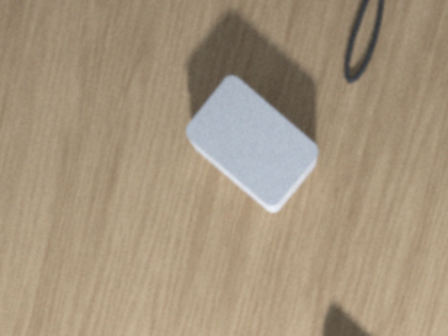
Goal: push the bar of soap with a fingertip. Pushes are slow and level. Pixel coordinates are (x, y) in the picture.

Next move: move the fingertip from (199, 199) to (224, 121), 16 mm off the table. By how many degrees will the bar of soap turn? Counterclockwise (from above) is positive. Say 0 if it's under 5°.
-39
